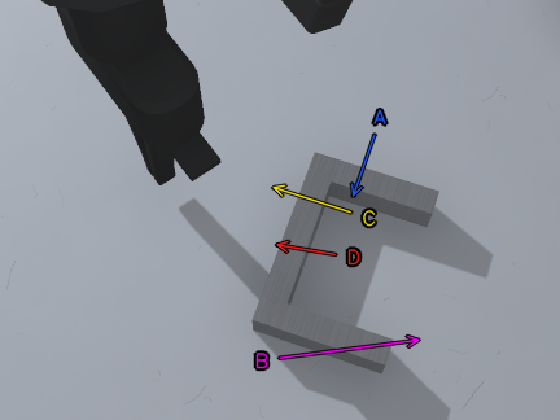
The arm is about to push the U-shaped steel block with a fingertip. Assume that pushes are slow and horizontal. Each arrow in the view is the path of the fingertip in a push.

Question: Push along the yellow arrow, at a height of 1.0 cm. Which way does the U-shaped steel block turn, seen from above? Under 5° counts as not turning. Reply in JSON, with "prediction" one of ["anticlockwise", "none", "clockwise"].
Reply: {"prediction": "anticlockwise"}
